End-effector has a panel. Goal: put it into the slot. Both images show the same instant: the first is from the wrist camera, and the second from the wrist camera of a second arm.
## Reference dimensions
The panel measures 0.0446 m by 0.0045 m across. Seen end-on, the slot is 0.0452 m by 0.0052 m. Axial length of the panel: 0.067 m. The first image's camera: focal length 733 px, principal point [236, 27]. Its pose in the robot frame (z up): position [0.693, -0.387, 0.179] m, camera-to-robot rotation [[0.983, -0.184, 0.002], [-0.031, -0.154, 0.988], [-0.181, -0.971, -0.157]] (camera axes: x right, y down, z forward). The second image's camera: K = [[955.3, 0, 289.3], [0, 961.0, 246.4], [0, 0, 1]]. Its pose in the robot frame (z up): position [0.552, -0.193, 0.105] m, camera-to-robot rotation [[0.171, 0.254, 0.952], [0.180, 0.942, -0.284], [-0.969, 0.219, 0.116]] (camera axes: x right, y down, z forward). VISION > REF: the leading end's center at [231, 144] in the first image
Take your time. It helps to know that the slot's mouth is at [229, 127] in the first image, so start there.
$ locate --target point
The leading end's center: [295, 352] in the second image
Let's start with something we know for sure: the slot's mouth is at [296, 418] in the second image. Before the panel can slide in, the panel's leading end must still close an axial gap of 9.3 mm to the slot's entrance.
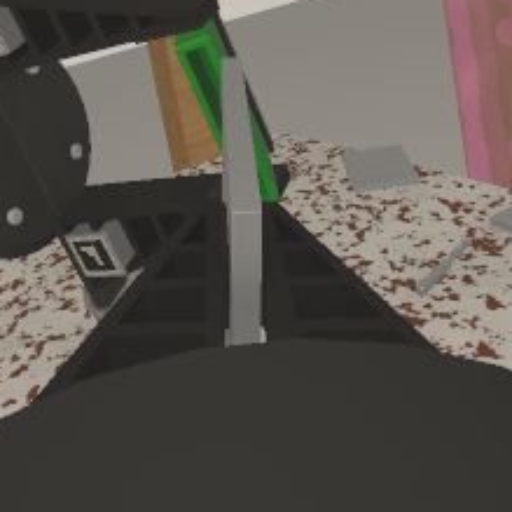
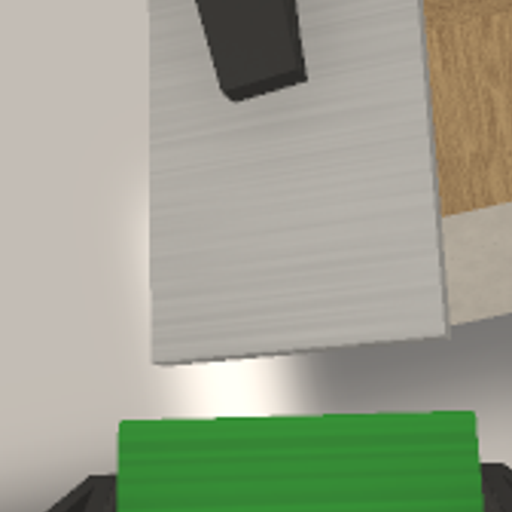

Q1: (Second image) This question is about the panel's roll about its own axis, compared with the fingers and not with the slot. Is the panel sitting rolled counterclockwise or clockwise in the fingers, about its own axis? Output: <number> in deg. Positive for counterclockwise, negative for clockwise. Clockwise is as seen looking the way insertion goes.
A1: 0
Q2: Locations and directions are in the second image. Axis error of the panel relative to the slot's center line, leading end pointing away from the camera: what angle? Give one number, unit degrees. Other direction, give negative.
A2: 1
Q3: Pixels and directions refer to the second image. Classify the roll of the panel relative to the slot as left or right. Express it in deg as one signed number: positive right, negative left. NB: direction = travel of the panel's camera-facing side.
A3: -22
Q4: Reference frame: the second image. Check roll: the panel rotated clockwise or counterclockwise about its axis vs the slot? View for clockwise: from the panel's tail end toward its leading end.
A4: Clockwise
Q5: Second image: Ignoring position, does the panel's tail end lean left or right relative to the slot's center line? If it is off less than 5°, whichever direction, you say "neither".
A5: neither
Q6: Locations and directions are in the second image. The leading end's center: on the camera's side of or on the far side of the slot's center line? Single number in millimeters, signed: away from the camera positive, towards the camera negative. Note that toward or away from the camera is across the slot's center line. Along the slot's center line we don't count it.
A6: 0
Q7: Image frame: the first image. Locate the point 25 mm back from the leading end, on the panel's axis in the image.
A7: [235, 199]
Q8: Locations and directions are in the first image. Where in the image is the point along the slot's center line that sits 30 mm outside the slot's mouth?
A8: [235, 188]
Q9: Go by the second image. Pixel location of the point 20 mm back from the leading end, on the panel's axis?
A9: [289, 218]
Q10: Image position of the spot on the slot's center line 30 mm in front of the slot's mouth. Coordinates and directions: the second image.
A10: [290, 215]
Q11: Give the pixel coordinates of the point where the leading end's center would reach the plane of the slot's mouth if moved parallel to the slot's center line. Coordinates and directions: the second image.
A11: [297, 418]
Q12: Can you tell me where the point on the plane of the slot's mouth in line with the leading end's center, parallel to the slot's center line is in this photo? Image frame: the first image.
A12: [229, 128]
